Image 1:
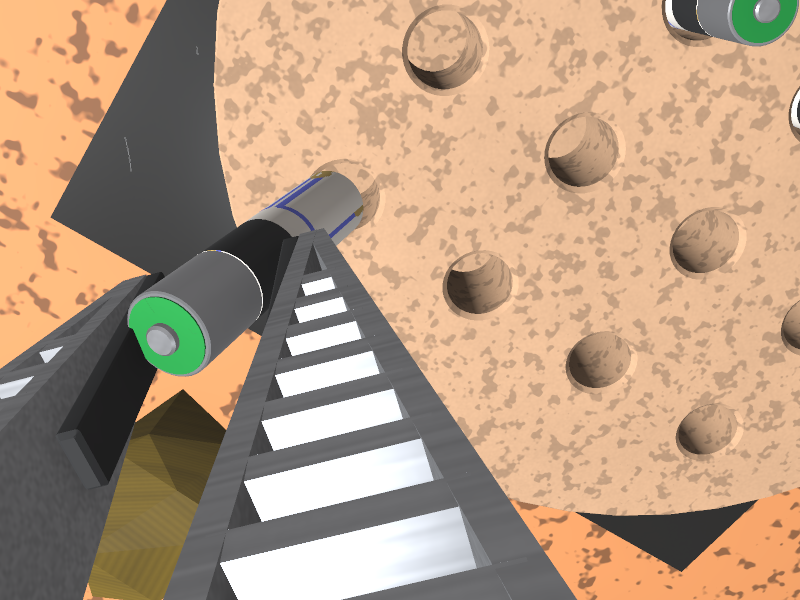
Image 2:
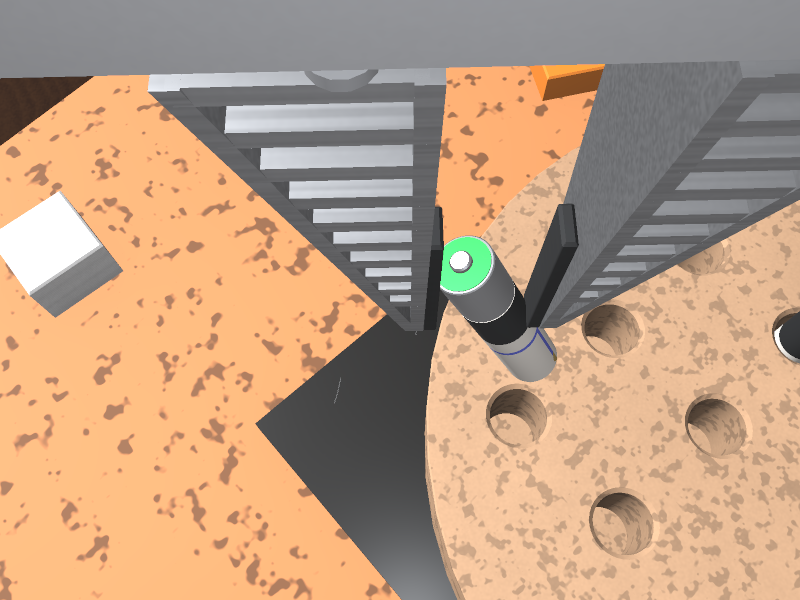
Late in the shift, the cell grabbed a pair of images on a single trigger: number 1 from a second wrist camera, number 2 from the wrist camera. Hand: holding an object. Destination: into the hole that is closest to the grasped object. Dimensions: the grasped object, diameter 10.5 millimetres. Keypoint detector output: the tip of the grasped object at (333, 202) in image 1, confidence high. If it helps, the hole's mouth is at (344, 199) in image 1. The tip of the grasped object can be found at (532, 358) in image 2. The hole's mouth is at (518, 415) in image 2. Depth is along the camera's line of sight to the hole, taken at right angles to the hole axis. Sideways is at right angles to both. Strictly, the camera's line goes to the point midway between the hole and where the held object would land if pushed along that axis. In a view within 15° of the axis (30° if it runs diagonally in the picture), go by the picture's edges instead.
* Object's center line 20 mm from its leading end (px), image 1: (272, 251)
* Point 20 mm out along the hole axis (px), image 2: (531, 390)
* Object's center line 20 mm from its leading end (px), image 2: (504, 321)
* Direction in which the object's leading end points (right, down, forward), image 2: [0.39, 0.40, 0.83]
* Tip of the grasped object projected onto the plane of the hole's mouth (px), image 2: (518, 388)
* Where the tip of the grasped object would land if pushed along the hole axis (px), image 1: (336, 166)

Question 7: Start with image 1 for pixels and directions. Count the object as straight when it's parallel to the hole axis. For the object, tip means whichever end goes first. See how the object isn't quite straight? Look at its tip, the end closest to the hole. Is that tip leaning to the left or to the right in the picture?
Right

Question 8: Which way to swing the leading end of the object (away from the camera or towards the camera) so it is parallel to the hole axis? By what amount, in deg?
5° away

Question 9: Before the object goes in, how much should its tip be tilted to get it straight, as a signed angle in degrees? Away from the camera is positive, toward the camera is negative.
+5°

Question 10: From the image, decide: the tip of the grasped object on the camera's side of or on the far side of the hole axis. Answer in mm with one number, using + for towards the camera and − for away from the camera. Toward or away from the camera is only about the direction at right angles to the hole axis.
6

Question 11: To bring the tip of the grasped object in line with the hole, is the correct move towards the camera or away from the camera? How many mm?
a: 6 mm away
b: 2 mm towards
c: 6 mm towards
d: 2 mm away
a
